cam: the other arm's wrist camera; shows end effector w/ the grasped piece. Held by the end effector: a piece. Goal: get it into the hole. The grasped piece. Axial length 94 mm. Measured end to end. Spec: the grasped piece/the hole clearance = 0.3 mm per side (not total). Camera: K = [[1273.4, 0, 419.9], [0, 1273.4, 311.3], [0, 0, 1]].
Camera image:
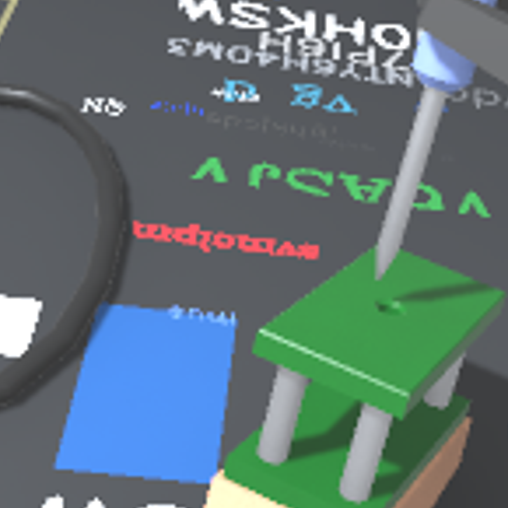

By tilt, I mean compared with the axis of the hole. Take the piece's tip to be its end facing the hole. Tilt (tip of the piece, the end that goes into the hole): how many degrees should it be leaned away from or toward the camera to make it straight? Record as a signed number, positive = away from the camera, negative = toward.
4°
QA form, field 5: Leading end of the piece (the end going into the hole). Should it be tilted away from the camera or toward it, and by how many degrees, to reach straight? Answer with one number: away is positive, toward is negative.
4°
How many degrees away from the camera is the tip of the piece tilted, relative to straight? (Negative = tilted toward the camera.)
-4°
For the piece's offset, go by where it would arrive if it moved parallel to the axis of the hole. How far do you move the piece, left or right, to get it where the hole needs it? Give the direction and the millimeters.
3.3 mm right
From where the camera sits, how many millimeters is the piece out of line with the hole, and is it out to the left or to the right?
3.3 mm, to the left
